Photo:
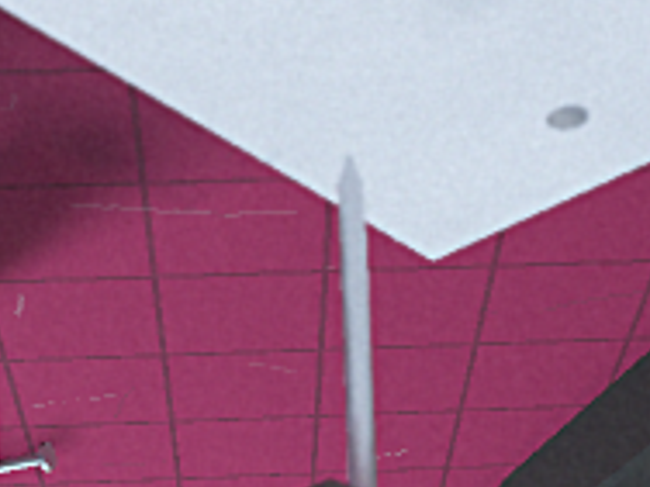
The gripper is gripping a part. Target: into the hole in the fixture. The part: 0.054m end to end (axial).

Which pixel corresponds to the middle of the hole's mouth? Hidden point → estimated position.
[568, 118]
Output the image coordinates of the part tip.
[349, 155]
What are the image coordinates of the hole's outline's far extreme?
[568, 130]
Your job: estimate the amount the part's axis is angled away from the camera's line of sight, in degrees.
49
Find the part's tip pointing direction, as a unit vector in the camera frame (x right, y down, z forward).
[-0.04, -0.86, 0.51]
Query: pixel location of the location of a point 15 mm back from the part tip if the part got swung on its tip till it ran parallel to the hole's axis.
[361, 317]
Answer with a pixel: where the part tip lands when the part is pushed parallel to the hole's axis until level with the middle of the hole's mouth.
[344, 90]
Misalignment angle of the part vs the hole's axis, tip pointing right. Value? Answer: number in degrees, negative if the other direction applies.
1
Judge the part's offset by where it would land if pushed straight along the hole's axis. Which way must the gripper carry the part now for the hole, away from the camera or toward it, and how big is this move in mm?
Away from the camera, 7.8 mm.
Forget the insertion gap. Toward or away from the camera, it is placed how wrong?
Too much toward the camera
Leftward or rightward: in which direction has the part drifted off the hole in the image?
Leftward
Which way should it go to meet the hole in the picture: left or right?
Right
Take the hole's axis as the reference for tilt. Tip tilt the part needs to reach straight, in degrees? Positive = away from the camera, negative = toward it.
-8°
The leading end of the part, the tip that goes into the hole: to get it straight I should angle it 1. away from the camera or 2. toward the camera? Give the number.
2
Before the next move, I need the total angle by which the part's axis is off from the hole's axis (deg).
8
